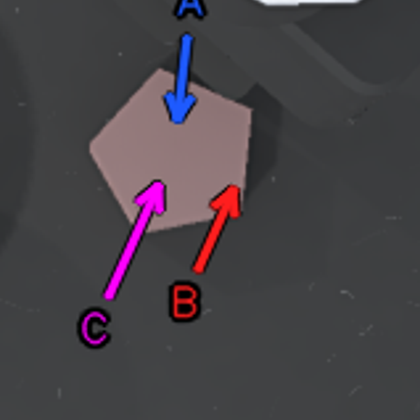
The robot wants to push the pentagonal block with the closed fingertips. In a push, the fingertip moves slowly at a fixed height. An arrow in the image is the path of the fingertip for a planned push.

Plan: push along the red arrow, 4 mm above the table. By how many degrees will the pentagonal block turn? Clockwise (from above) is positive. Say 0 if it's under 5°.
-36
